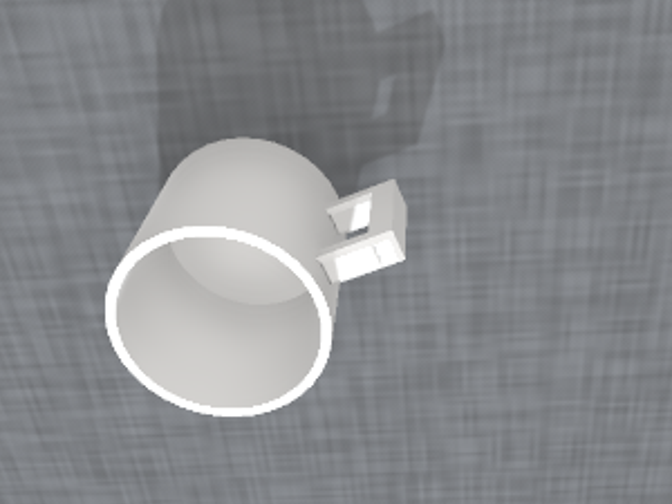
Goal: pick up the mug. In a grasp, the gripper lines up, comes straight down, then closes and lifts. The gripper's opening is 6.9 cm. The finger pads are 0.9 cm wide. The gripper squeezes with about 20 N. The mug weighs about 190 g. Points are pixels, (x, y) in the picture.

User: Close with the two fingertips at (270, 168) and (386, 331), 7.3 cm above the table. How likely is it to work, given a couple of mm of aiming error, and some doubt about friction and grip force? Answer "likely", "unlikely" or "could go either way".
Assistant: unlikely
